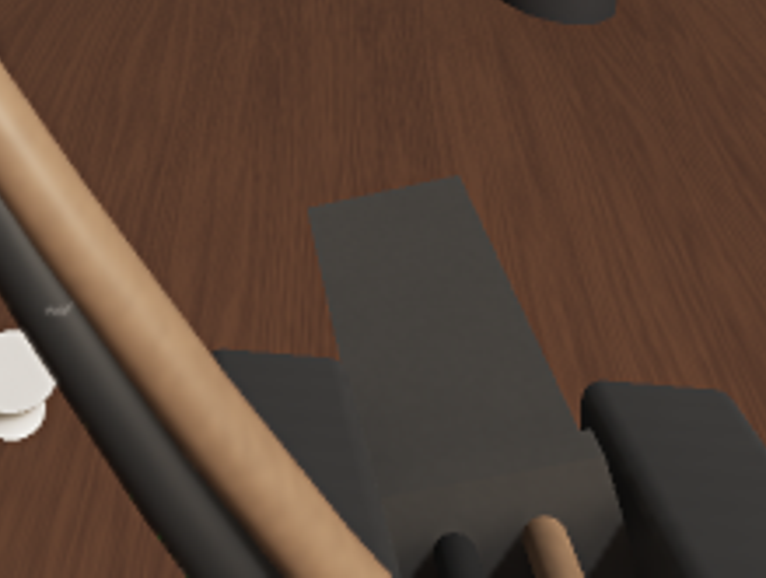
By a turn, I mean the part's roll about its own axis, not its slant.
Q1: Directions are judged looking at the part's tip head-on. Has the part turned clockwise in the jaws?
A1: Yes
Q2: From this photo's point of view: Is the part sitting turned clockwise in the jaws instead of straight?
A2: No
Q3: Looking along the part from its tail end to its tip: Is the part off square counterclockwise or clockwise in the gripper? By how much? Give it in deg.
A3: Counterclockwise, 17.2 degrees
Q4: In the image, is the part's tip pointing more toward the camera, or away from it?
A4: Away
